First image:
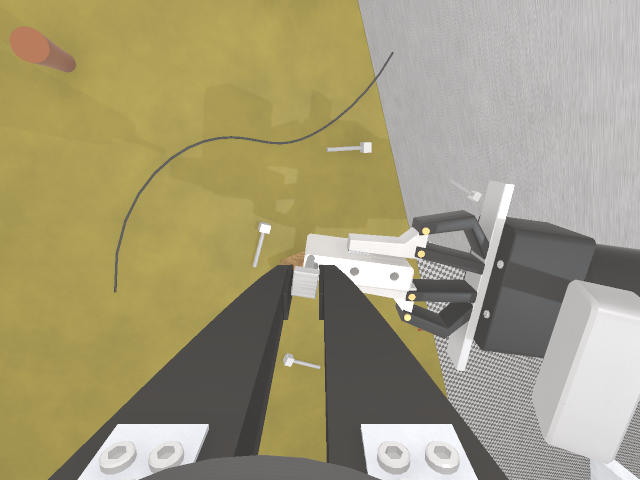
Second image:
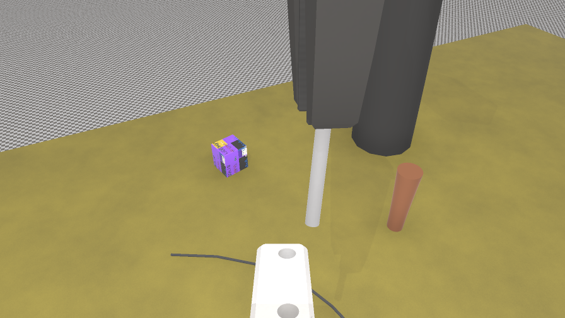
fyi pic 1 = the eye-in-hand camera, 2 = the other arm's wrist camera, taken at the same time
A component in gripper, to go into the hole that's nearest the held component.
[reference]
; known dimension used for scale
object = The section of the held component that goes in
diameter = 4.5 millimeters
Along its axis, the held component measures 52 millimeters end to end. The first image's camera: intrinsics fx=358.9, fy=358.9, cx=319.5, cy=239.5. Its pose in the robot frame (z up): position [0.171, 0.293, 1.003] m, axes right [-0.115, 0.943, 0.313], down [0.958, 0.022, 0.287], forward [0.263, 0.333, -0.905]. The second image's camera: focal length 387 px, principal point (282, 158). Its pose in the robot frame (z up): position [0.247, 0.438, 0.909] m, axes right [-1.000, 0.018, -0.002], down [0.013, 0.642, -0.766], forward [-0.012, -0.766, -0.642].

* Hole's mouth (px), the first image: (314, 266)
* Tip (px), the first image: (311, 258)
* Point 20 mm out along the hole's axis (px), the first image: (313, 278)
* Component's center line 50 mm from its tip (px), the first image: (304, 283)
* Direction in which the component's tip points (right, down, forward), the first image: [0.03, -0.18, 0.98]
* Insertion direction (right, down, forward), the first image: [0.00, -0.26, 0.97]
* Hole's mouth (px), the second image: (287, 253)
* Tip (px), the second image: (312, 223)
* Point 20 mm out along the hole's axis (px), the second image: (287, 196)
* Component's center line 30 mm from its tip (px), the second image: (322, 131)
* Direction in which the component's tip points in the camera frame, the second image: [-0.08, 0.94, 0.33]
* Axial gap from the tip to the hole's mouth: 9.2 mm
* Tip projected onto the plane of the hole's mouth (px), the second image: (311, 248)
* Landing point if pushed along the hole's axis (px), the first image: (311, 253)

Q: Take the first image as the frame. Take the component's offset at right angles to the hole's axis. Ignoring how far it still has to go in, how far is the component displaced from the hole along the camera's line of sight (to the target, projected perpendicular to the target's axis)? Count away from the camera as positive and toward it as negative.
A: -8.0 mm

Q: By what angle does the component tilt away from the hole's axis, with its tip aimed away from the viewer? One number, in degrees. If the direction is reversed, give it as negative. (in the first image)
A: 5

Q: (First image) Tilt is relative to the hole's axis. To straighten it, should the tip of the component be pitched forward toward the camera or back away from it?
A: The tip should be pitched forward toward the camera.

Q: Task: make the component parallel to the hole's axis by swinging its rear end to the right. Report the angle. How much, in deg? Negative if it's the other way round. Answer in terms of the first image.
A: 2

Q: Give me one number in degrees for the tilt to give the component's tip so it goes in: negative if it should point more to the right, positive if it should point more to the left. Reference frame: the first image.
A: +2°

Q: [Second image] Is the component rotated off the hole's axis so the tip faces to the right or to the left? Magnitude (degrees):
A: Left, 4°

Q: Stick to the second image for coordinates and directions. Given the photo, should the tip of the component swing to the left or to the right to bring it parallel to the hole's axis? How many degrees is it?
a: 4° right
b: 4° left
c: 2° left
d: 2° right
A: a
